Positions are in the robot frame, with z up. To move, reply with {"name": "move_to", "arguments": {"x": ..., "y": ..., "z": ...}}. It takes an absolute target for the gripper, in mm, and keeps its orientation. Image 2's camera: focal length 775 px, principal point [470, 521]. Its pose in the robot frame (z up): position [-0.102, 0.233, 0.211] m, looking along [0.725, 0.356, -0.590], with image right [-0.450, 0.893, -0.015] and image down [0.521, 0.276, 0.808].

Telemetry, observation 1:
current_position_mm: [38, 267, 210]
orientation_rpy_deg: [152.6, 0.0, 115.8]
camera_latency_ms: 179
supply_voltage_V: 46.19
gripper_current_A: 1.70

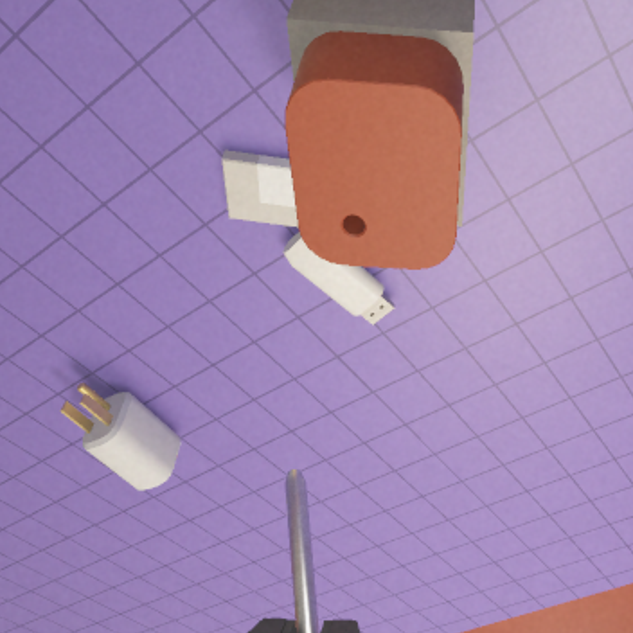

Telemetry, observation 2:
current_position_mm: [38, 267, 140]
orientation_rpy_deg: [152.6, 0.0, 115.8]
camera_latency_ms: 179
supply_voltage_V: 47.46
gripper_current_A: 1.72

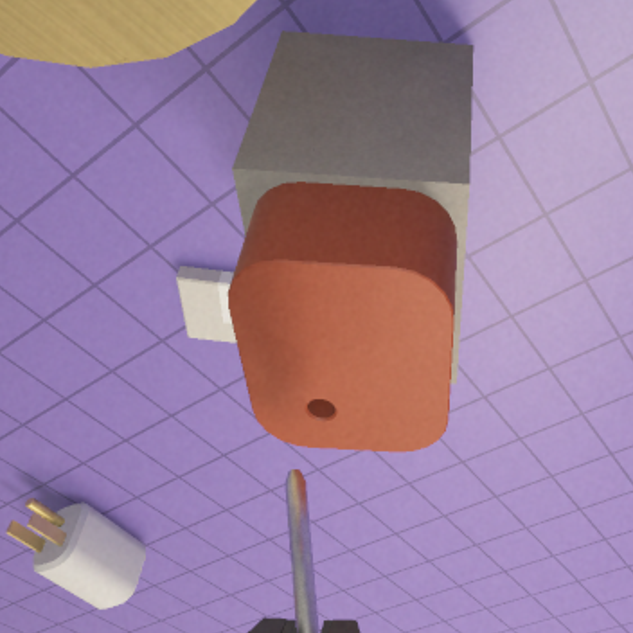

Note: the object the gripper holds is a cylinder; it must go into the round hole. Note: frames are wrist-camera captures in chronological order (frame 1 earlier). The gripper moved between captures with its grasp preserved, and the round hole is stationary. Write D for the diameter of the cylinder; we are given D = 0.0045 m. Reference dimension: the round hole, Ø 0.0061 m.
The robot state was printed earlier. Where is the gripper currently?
[38, 267, 140]
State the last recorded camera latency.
179 ms
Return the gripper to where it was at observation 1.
{"name": "move_to", "arguments": {"x": 38, "y": 267, "z": 210}}
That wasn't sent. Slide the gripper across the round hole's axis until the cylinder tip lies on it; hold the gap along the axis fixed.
{"name": "move_to", "arguments": {"x": 34, "y": 270, "z": 140}}
